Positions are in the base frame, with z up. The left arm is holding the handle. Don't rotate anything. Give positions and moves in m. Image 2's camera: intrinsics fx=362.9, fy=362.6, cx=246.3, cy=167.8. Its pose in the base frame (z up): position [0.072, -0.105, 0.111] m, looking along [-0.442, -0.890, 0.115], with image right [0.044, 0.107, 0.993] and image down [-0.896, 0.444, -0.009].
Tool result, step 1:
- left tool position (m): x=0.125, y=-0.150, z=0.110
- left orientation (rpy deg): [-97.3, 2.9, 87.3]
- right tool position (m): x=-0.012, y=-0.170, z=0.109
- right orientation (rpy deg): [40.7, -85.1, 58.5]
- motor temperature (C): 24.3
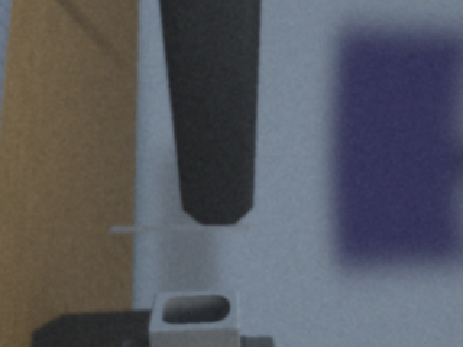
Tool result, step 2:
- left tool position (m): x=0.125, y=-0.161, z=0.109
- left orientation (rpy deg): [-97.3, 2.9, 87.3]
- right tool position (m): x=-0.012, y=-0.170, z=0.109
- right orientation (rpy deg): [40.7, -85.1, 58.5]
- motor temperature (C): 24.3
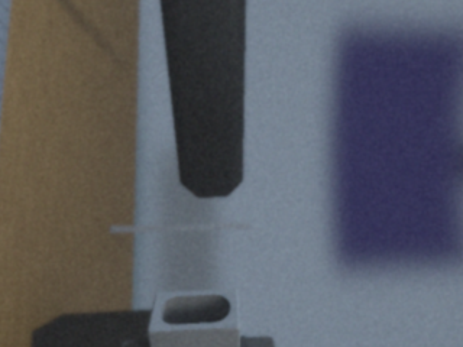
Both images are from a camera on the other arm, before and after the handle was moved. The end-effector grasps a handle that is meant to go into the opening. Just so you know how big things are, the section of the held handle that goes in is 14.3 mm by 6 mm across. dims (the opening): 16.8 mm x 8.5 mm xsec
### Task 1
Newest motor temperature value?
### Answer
24.3 C
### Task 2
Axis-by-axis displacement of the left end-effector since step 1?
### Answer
x=0.000, y=-0.011, z=-0.001
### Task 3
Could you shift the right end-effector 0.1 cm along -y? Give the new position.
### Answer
x=-0.012, y=-0.171, z=0.109
